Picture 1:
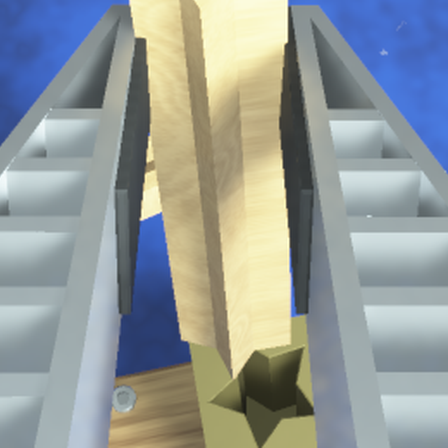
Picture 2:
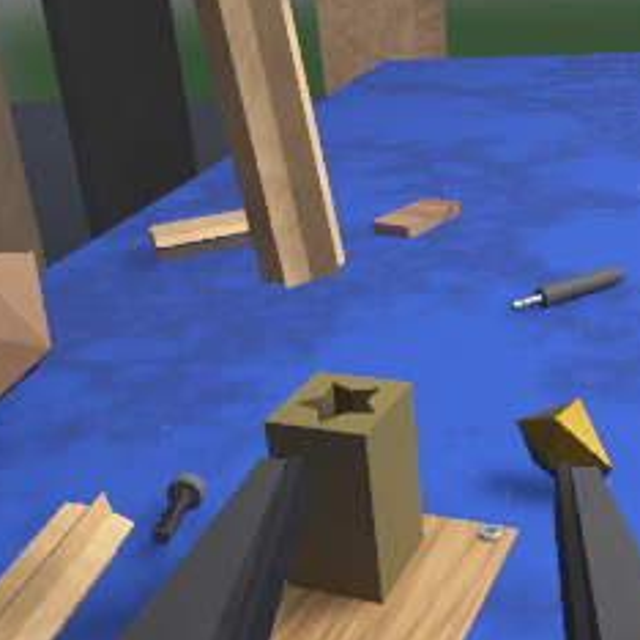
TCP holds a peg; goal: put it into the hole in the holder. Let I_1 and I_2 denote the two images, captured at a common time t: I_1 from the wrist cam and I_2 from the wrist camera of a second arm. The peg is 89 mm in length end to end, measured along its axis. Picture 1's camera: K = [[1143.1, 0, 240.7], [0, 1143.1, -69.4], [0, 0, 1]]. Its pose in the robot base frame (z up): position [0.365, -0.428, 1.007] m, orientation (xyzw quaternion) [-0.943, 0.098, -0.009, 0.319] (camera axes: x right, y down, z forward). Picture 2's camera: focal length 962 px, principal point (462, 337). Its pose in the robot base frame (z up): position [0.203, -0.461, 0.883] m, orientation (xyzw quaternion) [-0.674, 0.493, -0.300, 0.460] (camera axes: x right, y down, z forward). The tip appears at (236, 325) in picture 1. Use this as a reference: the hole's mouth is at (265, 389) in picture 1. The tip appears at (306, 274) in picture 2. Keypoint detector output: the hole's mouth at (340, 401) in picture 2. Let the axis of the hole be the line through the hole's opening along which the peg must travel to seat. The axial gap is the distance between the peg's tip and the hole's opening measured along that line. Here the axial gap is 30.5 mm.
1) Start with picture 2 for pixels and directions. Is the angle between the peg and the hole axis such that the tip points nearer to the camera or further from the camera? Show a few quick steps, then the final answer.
If it were straight, the peg would be seen about 71° from end-on
It's seen about 77° from end-on
Its upper end leans 77 - 71 = 6° further from the camera, so its tip points nearer to the camera
Answer: nearer
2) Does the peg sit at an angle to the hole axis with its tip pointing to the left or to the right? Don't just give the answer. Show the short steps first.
Tip at (306, 274)
50 mm back along its center line: (248, 22)
If it were straight, that would be at (276, 20)
The difference has a component of 28.0 px to the left
At about 5.4 px/mm, that's 28.0 / 5.4 = 5.2 mm
Its upper end leans asin(5.2 / 50) = 6° that way, so its tip points to the right
Answer: right
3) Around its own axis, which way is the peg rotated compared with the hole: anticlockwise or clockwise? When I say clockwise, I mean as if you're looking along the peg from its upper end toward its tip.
anticlockwise
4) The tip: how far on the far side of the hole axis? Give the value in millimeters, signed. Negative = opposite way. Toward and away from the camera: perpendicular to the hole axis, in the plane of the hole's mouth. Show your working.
Picture 2: tip at (306, 274), hole at (340, 401)
Picture 1: tip at (236, 325), hole at (265, 389)
Let g be the gap along the axis, d the offset away from picture 2's camera, and s the offset to the right in picture 2
s ≈ -3.9 mm
In picture 2 it looks 26.5 mm out along the axis: 0.9 g + 0.45 d = 26.5
In picture 1 it looks -3.6 mm across the axis (right is positive): 0.82 d + 0.58 s = -3.6
Solving: g = 30.3 mm, d = -1.6 mm
Answer: -1.6
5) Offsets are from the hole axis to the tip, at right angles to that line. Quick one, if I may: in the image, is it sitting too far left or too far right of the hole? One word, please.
left
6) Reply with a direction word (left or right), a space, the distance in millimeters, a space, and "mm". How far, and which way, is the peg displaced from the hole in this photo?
left 3.9 mm
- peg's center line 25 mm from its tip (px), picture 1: (230, 246)
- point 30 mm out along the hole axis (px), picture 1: (260, 337)
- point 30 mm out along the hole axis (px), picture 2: (325, 272)
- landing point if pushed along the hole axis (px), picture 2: (322, 406)
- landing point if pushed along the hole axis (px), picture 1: (244, 379)
